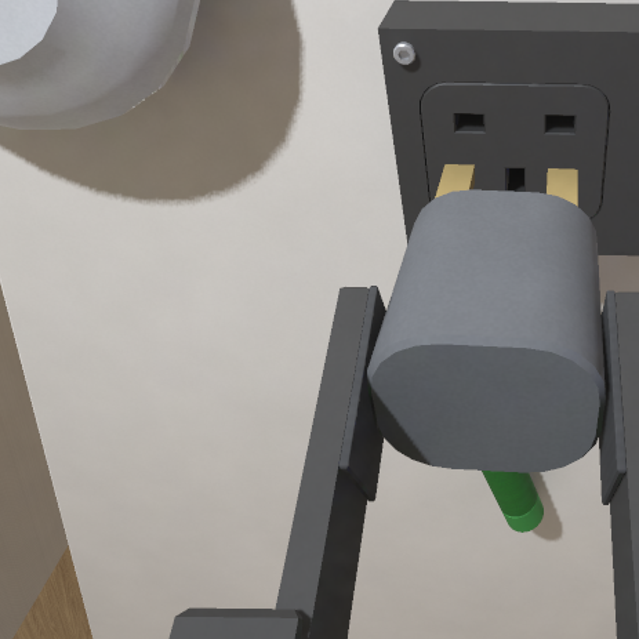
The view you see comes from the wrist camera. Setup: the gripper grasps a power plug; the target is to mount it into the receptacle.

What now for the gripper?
It's lined up and straight, so push it straight in.
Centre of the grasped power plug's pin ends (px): (511, 209)
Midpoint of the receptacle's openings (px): (515, 158)
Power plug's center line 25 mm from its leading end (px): (502, 283)
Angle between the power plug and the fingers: 18.9°
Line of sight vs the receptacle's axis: 30.6°
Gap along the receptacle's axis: 22.1 mm
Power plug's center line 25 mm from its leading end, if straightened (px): (505, 283)
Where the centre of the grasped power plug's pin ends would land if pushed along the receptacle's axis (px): (515, 159)
